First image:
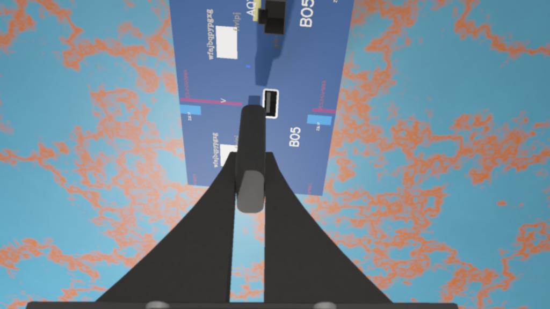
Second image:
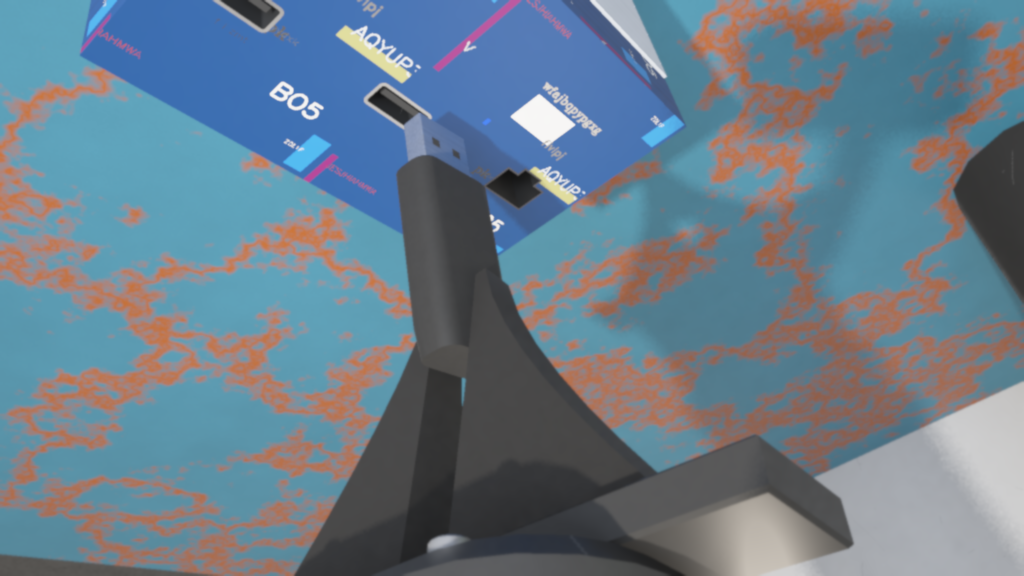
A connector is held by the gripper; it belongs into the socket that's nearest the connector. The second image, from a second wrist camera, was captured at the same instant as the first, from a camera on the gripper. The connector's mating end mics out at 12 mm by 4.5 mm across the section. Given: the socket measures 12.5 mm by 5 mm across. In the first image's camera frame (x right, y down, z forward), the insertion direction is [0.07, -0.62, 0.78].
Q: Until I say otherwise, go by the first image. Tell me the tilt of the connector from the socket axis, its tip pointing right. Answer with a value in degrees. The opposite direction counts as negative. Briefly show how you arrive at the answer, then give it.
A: Tip at (254,109)
30 mm back along its center line: (252,154)
If it were straight, that would be at (245,157)
The difference has a component of 6.2 px right
At about 3.01 px/mm, that's 6.2 / 3.01 = 2.1 mm
Its back end leans asin(2.1 / 30) = 4° that way, so its tip points left
Final answer: -4
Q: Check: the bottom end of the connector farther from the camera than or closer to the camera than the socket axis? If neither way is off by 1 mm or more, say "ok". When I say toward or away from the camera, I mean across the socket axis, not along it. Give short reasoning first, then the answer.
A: The first image: tip at (254,109), socket at (270,103)
The second image: tip at (434,131), socket at (398,108)
Let g be the gap along the axis, d the offset away from the first image's camera, and s the offset to the right in the first image
s ≈ -5.8 mm
In the first image it looks 2.9 mm out along the axis: 0.54 g + 0.84 d + 0.03 s = 2.9
In the second image it looks 5.1 mm out along the axis: 0.66 g - 0.63 d + 0.42 s = 5.1
Solving: g = 9.2 mm, d = -2.3 mm
Final answer: Closer
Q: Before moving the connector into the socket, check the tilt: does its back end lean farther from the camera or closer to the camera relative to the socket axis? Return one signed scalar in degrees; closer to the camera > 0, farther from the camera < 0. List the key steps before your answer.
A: Tip at (254,109)
30 mm back along its center line: (252,154)
If it were straight, that would be at (245,157)
The difference has a component of 4.5 px closer to the camera
At about 2.32 px/mm, that's 4.5 / 2.32 = 1.9 mm
Its back end leans asin(1.9 / 30) = 4° that way, so its tip points farther from the camera
Final answer: 4
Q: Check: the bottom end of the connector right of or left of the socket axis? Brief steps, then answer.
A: Tip at (254,109), socket at (270,103)
Gap along the axis ≈ 9.3 mm
Pushed straight in, it lands at (257,96)
Its miss has a component of 14.3 px left
Scale that way ≈ 2.47 px/mm
Offset = 14.3 / 2.47 = 5.8 mm
Final answer: Left
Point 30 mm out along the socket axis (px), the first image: (263,148)
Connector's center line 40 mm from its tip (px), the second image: (461,312)
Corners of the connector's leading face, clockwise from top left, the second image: (402,124), (419,111), (464,138), (448,151)
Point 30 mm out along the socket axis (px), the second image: (415,222)
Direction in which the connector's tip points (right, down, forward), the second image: [-0.16, -0.85, 0.51]
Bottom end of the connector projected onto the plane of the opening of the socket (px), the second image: (428,99)
